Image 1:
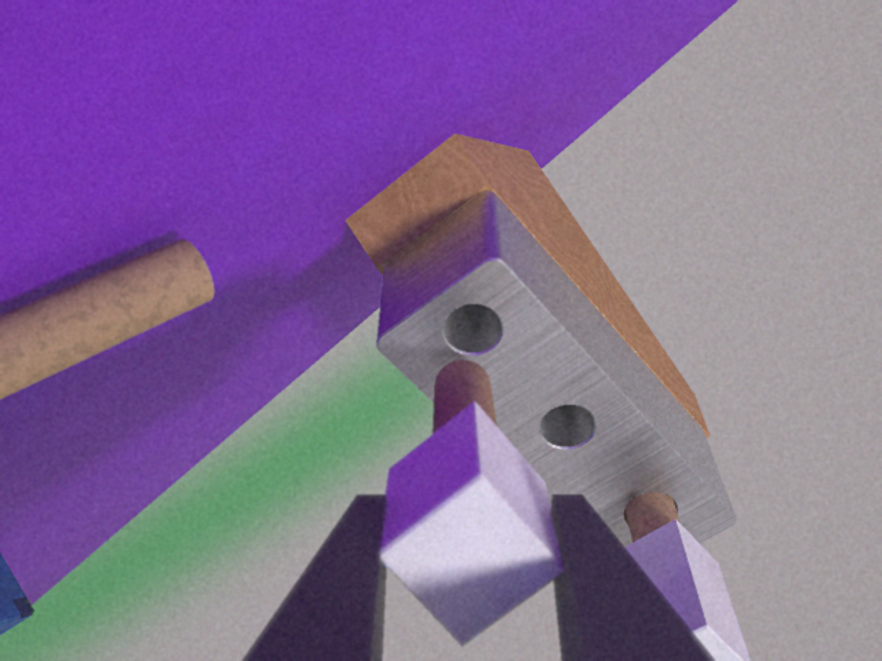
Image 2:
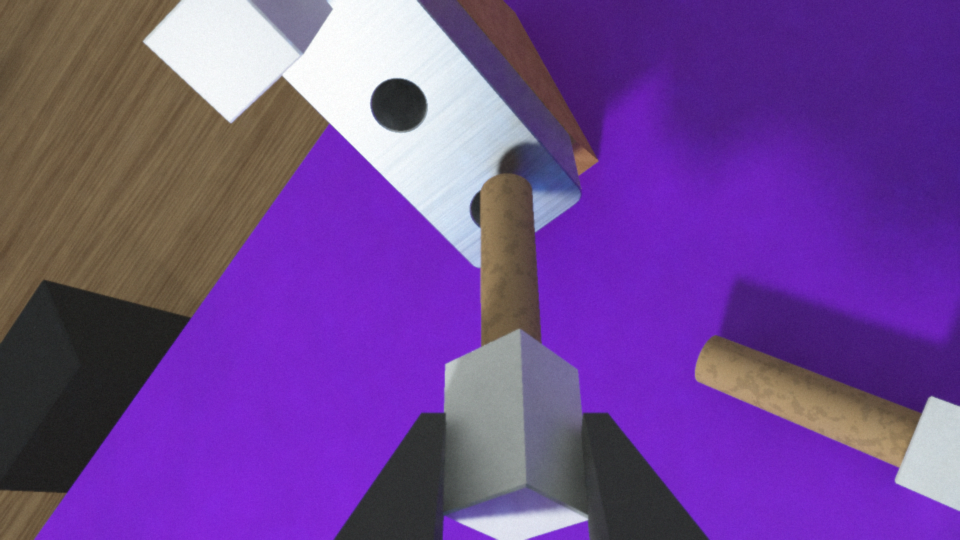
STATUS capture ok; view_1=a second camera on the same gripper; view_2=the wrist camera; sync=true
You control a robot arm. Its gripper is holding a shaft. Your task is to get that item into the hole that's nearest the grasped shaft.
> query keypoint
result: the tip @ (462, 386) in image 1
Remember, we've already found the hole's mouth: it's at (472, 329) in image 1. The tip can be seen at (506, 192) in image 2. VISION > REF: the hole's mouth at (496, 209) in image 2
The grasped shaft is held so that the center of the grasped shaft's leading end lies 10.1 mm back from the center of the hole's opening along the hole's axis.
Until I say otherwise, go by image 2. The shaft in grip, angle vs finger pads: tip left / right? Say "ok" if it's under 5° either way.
ok
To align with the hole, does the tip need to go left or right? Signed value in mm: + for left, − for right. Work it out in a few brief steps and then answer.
Tip at (506, 192), hole at (496, 209)
Gap along the axis ≈ 10.1 mm
Pushed straight in, it lands at (505, 176)
Its miss has a component of 10.5 px right
Scale that way ≈ 3.45 px/mm
Offset = 10.5 / 3.45 = 3.0 mm
Answer: 3.0
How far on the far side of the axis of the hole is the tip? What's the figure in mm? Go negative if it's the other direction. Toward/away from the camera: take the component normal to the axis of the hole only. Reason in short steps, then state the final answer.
Image 2: tip at (506, 192), hole at (496, 209)
Image 1: tip at (462, 386), hole at (472, 329)
Let g be the gap along the axis, d the offset away from image 2's camera, and s the offset to the right in image 2
s ≈ 3.0 mm
In image 2 it looks -4.6 mm out along the axis: 0.47 g + 0.88 d - 0.01 s = -4.6
In image 1 it looks 14.2 mm out along the axis: 0.54 g - 0.84 d - 0.03 s = 14.2
Solving: g = 10.0 mm, d = -10.6 mm
Answer: -10.6
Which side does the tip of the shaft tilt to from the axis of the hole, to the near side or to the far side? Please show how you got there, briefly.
Tip at (506, 192)
50 mm back along its center line: (511, 343)
If it were straight, that would be at (510, 293)
The difference has a component of 55.8 px to the far side
At about 3.55 px/mm, that's 55.8 / 3.55 = 15.7 mm
Its rear end leans asin(15.7 / 50) = 18° that way, so its tip points to the near side
Answer: near side
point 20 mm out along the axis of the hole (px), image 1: (475, 375)
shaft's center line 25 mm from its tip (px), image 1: (464, 420)
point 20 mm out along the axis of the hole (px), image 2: (496, 243)
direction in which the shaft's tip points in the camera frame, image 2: [-0.01, -0.78, 0.63]
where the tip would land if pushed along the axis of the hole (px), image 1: (461, 364)
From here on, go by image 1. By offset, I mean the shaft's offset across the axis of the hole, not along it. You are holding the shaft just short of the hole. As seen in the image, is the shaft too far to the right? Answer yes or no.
No
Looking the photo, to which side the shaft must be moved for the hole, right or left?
Right
